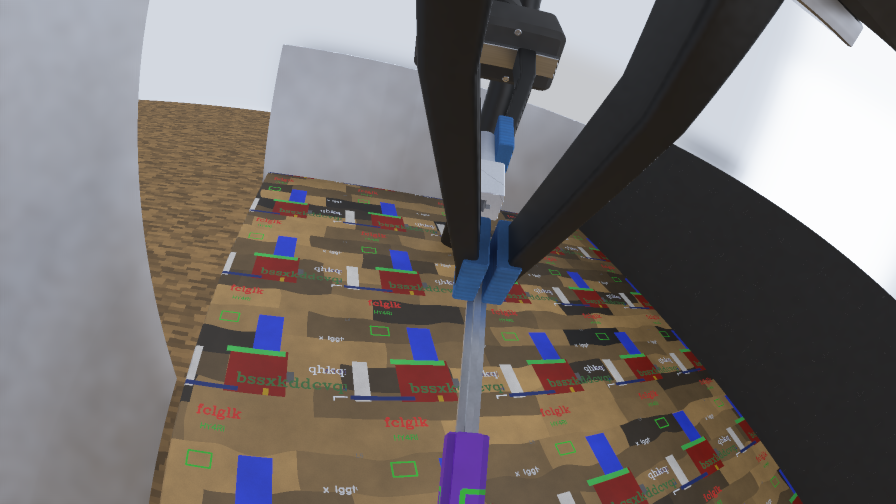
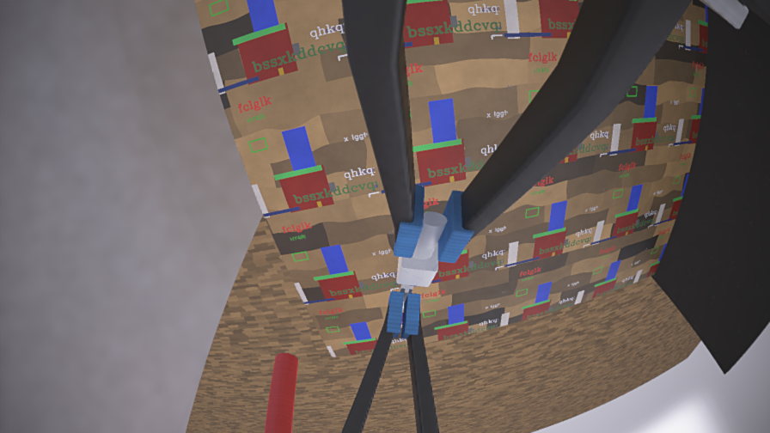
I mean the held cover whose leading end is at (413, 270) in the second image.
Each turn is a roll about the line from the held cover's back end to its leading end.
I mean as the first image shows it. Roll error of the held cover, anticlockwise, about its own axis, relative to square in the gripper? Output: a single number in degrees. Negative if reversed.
0
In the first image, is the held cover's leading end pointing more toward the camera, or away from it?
toward
